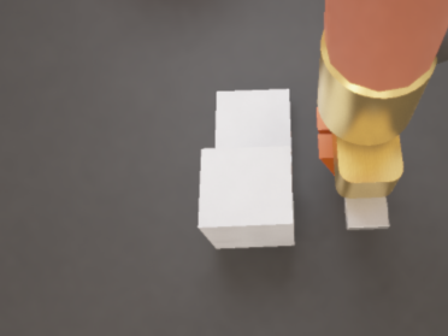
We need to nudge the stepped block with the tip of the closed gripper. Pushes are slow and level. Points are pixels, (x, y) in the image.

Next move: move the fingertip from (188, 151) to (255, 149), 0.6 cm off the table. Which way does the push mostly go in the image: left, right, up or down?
right

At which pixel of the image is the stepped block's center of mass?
(251, 181)

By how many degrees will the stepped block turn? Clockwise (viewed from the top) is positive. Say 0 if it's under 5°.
34
